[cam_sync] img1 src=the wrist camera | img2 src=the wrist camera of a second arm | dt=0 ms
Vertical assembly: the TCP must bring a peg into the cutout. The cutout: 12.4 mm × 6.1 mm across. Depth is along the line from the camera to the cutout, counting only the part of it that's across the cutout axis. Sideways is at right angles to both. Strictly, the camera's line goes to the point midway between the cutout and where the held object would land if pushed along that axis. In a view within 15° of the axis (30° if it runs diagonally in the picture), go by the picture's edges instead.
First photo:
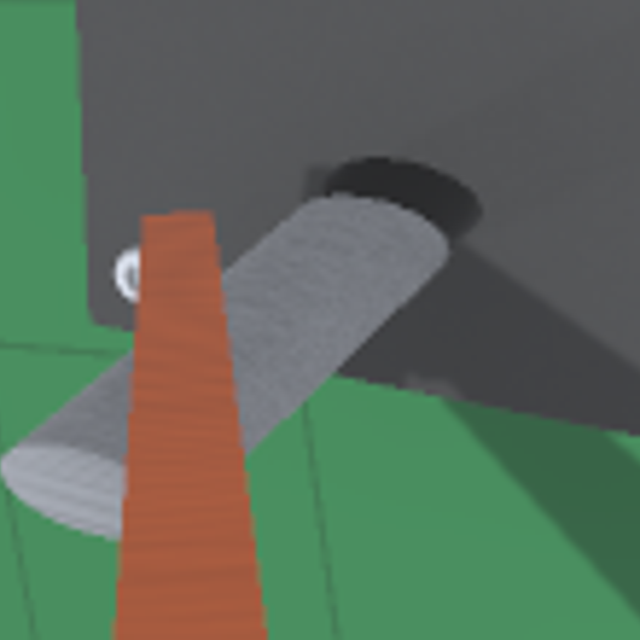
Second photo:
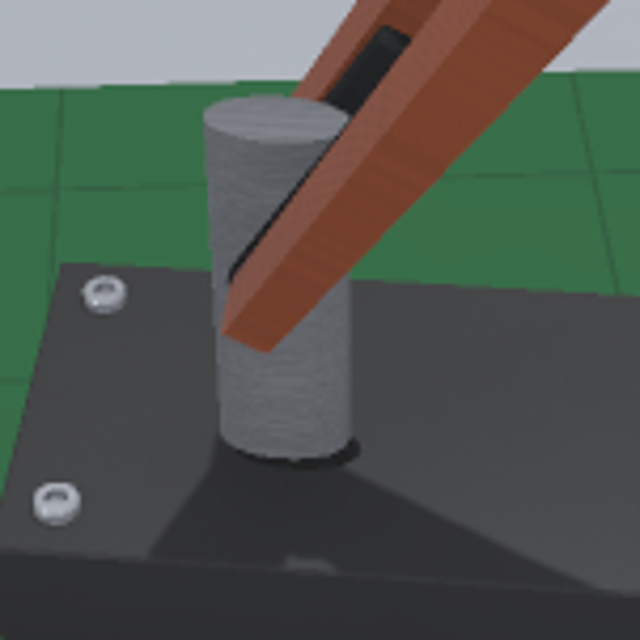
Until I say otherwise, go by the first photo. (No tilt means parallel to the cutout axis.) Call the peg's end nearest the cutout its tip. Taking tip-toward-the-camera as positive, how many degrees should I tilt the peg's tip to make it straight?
-2 degrees
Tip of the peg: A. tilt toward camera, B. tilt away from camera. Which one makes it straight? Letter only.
B
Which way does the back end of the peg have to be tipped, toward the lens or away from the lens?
Toward the lens
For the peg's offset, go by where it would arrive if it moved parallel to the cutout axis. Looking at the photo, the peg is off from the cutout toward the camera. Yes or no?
No
